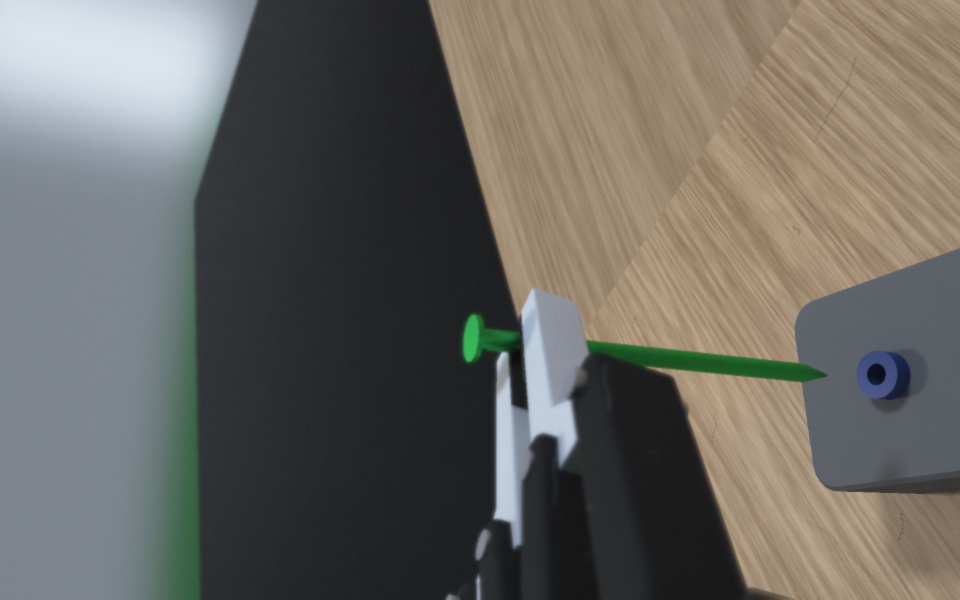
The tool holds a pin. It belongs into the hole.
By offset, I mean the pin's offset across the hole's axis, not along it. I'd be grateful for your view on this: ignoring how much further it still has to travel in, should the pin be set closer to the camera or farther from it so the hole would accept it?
farther

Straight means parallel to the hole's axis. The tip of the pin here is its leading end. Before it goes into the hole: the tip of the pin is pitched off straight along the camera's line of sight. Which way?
Toward the lens

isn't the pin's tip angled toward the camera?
yes

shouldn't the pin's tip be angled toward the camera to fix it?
no

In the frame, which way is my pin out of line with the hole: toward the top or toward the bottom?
bottom
